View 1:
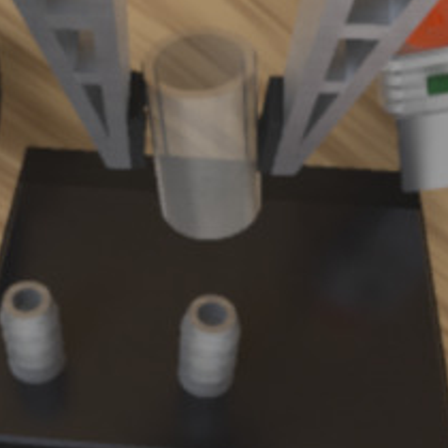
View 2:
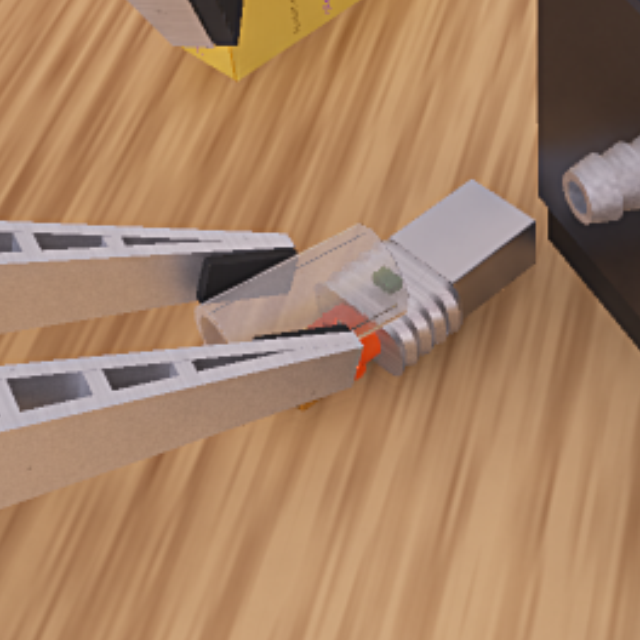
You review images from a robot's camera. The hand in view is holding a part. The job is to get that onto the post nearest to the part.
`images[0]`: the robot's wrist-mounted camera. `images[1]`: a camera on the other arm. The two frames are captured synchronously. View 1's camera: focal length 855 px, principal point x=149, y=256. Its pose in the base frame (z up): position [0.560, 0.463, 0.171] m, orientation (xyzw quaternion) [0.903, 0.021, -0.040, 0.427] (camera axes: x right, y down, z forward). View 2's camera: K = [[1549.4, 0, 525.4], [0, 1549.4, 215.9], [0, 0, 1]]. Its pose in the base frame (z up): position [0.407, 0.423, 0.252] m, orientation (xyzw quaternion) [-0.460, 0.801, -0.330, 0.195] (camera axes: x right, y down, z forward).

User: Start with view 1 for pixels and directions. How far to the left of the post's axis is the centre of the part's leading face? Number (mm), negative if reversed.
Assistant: 2.1

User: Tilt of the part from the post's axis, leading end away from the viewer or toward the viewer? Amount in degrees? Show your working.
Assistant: Leading end at x=210, y=203
20 mm back along its center line: x=202, y=107
If it were straight, that would be at x=219, y=108
The difference has a component of 0.1 px away from the viewer
At about 4.62 px/mm, that's 0.1 / 4.62 = 0.0 mm
Its tail end leans asin(0.0 / 20) = 0° that way
Answer: 0°

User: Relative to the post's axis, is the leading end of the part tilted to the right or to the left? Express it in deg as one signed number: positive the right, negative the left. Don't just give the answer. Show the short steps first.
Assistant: Leading end at x=210, y=203
20 mm back along its center line: x=202, y=107
If it were straight, that would be at x=219, y=108
The difference has a component of 16.6 px to the left
At about 6.98 px/mm, that's 16.6 / 6.98 = 2.4 mm
Its tail end leans asin(2.4 / 20) = 7° that way, so its leading end points to the right
Answer: 7

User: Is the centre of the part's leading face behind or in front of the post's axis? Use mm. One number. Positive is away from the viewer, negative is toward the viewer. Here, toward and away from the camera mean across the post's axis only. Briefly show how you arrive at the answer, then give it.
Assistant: View 1: leading end at x=210, y=203, post at x=212, y=314
View 2: leading end at x=381, y=269, post at x=577, y=197
Let g be the gap along the axis, d the offset away from view 1's camera, and s the offset to the right in view 1
s ≈ -2.1 mm
In view 1 it looks 17.7 mm out along the axis: 0.58 g + 0.81 d + 0.01 s = 17.7
In view 2 it looks 32.3 mm out along the axis: 0.92 g + 0.3 d + 0.24 s = 32.3
Solving: g = 37.2 mm, d = -4.8 mm
Answer: -4.8
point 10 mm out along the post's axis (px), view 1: x=215, y=283
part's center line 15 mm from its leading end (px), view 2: x=297, y=313
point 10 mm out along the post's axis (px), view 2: x=525, y=219
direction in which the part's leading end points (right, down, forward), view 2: [0.80, -0.43, 0.42]
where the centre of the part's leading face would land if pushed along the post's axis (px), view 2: x=584, y=185
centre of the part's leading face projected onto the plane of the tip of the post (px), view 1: x=199, y=333
